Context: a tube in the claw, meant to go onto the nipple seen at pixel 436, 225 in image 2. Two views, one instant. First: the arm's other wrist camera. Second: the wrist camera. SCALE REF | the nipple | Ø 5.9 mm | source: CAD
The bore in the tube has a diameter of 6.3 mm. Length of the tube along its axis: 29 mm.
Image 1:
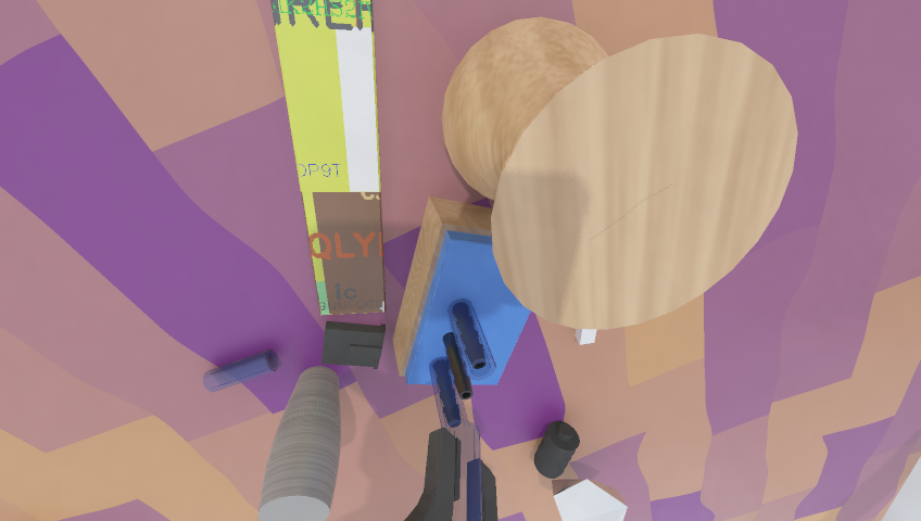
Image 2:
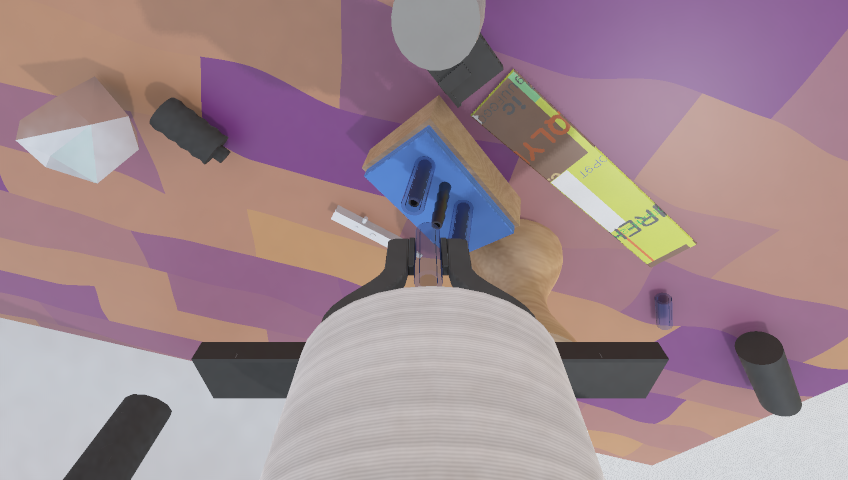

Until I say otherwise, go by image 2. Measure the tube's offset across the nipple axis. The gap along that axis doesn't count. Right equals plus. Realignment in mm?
2.9 mm
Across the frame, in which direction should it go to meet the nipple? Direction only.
right
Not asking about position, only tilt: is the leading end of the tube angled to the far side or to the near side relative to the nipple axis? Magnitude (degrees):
far side, 12°
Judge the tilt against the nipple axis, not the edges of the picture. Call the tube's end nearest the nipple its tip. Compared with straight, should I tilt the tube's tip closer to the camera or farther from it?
Closer to the camera.
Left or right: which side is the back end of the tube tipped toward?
Right
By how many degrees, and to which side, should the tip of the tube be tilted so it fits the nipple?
8° to the right
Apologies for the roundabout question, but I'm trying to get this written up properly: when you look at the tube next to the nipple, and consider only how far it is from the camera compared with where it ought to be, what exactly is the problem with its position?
It's too close to the camera
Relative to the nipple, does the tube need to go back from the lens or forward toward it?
Back from the lens, 4.4 mm.
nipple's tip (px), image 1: (466, 395)
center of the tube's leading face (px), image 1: (464, 430)
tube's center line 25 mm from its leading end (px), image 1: (463, 514)
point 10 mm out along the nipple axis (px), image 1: (473, 421)
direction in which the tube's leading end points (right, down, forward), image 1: [0.02, -0.52, 0.85]
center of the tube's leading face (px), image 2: (427, 232)
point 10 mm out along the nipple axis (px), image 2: (432, 242)
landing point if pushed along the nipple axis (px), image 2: (431, 216)
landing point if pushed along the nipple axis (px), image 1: (458, 405)
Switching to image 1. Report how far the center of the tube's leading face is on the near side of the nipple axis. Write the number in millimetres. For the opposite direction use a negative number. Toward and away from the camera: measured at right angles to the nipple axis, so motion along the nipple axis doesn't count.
-4.0
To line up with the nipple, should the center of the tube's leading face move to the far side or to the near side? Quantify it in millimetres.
near side, 4.0 mm
